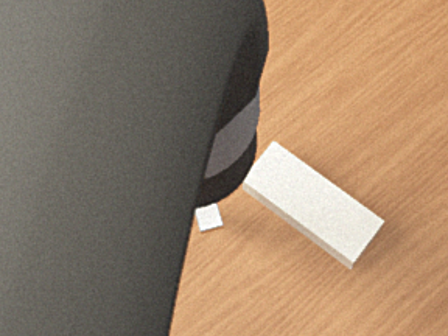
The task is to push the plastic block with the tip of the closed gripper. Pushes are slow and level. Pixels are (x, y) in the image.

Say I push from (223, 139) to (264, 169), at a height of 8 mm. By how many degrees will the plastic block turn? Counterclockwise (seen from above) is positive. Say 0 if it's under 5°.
0
